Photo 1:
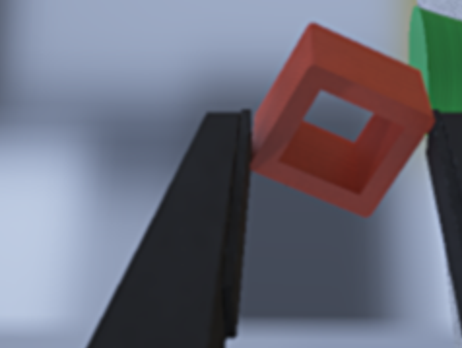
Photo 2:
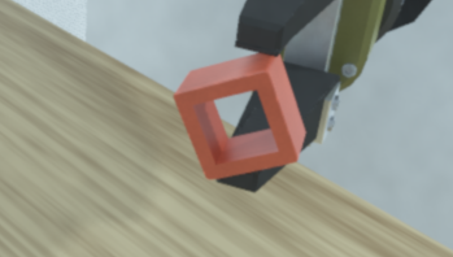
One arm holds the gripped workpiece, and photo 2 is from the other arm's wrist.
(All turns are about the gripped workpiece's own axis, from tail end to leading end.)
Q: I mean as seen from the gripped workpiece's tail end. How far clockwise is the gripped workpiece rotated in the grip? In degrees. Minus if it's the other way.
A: 27.1

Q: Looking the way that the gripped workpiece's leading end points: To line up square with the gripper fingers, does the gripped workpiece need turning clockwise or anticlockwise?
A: anticlockwise

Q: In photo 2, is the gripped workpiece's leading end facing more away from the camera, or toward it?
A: toward
